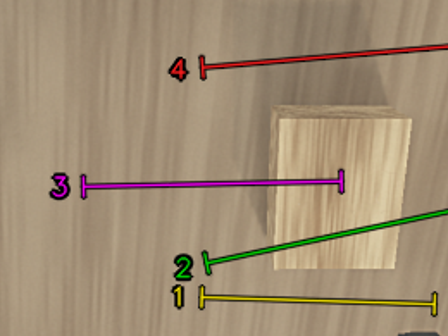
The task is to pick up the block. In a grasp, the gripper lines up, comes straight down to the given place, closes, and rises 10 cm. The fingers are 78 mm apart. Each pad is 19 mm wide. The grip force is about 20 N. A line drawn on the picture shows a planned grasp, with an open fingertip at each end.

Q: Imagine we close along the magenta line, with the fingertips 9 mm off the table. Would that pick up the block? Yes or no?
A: No
